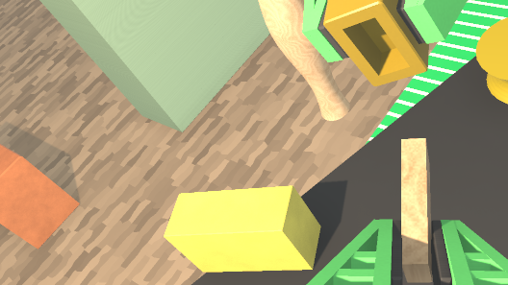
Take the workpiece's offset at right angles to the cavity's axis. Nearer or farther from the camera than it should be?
farther
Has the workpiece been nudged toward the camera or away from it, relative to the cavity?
Away from it
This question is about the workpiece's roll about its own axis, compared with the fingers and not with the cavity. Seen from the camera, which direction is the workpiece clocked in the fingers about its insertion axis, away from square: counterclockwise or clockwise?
counterclockwise
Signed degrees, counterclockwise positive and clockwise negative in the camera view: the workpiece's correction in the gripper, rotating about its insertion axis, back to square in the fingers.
-7°
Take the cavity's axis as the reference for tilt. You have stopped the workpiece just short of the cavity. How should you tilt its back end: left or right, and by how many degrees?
Left, 4°
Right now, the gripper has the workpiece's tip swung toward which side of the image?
Left
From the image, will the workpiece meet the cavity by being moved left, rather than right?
Yes
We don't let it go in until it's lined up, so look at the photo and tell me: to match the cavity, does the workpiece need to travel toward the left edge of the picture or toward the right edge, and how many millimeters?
Toward the left edge, 12.7 mm
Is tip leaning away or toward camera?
toward
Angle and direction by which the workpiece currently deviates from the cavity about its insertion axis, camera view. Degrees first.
21° clockwise
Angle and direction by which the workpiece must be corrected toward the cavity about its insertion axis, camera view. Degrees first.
21° counterclockwise
